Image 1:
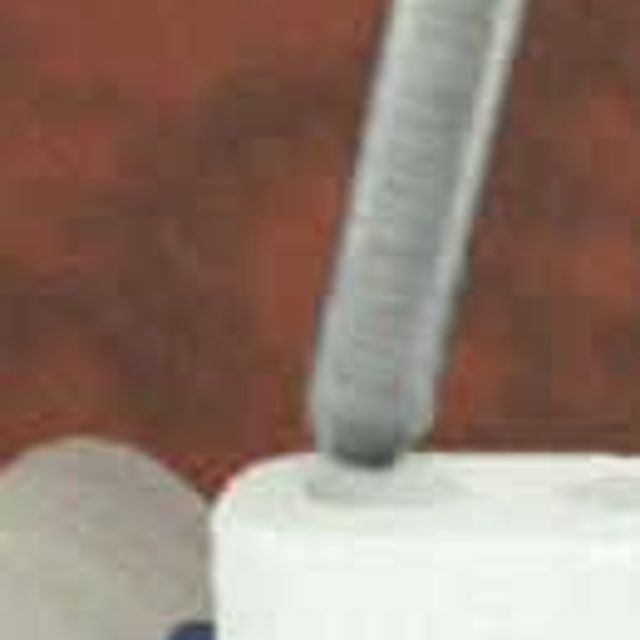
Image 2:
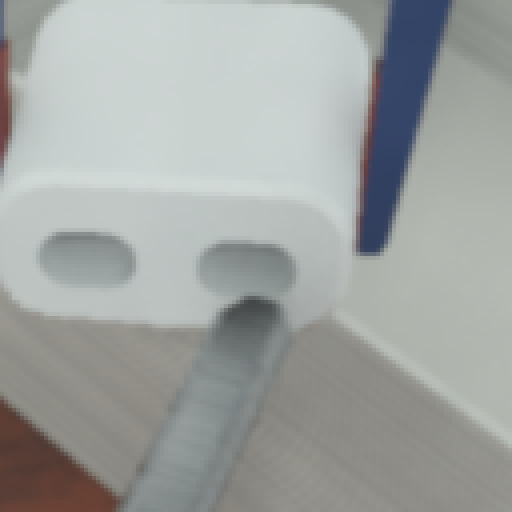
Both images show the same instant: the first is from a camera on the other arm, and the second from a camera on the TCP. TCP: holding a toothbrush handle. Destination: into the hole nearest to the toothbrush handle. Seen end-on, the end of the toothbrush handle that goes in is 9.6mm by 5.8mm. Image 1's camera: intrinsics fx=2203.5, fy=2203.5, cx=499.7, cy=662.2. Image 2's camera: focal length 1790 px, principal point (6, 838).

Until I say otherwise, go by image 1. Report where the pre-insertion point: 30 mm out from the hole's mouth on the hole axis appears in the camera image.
(378, 47)
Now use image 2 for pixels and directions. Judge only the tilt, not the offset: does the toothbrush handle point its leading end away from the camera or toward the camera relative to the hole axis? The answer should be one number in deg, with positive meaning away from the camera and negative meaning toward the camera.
-1
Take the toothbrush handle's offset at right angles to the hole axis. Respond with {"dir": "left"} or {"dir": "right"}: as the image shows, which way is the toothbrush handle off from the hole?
{"dir": "right"}
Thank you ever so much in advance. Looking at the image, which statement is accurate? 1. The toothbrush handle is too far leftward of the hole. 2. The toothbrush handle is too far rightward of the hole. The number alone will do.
2
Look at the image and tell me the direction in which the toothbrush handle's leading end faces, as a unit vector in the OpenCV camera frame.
[0.37, -0.77, 0.51]
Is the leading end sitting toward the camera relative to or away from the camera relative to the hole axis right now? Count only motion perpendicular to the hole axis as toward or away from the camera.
Away
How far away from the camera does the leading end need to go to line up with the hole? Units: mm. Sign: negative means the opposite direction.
-4.6
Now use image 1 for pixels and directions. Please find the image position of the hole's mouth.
(382, 489)
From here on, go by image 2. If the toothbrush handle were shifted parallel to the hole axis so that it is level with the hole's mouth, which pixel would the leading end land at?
(264, 306)
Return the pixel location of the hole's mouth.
(246, 271)
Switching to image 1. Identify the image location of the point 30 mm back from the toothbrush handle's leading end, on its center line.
(450, 37)
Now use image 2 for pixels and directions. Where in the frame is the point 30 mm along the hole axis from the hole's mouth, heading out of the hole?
(223, 455)
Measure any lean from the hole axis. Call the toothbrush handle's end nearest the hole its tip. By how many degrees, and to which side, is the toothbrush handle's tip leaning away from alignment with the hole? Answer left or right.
13 degrees, right
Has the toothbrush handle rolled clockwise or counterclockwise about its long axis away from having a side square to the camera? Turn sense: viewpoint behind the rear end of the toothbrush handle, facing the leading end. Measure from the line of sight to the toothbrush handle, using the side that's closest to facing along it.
Counterclockwise
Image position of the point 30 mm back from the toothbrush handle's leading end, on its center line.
(178, 487)
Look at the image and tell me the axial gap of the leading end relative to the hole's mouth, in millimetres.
0.8 mm
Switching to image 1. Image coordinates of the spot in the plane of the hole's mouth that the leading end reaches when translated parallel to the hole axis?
(354, 467)
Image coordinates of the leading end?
(354, 457)
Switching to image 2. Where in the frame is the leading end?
(263, 310)
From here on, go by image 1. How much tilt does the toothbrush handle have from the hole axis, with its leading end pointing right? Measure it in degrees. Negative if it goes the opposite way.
-13
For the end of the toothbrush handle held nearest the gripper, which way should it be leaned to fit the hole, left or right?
left
